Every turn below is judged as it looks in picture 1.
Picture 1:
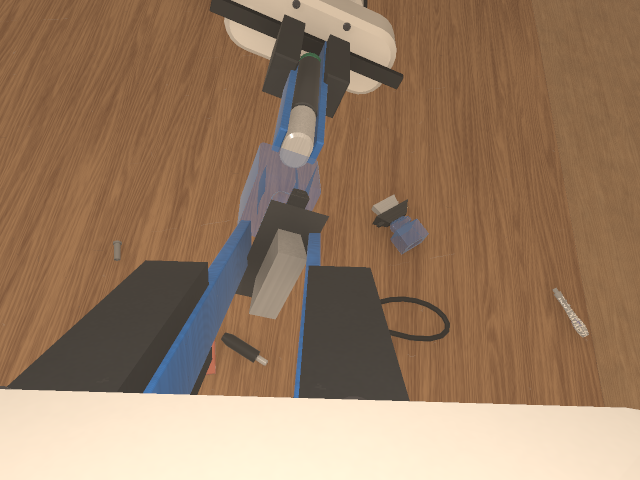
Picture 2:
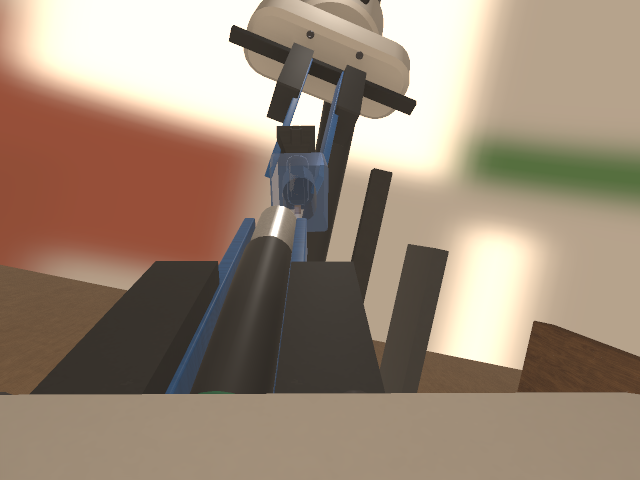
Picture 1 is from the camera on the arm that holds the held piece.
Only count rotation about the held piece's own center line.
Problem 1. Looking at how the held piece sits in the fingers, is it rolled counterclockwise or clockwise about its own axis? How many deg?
Clockwise, 21°
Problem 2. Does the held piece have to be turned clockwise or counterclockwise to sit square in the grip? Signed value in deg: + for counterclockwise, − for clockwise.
21
